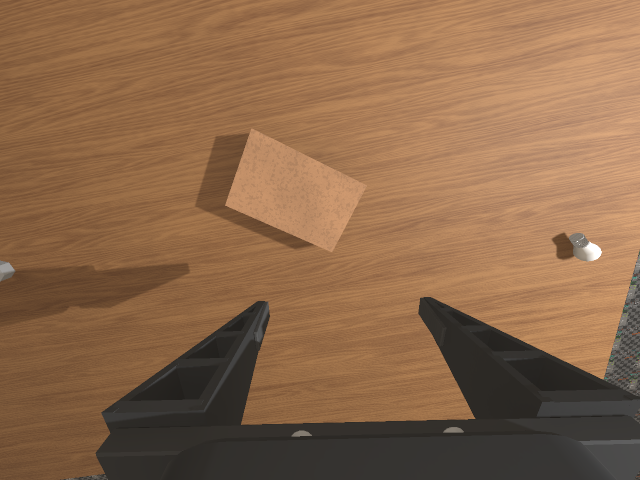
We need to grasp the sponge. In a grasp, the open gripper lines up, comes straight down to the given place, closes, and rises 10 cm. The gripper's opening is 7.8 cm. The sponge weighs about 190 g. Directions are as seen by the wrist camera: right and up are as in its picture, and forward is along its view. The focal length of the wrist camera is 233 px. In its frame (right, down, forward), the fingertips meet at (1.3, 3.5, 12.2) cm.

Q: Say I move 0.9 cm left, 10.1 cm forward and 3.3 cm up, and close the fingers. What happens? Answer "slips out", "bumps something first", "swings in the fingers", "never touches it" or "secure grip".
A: never touches it

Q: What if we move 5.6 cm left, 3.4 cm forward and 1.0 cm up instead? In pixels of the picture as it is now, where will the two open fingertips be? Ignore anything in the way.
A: (196, 279) and (313, 276)

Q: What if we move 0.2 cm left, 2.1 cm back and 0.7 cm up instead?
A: (253, 305) and (433, 301)
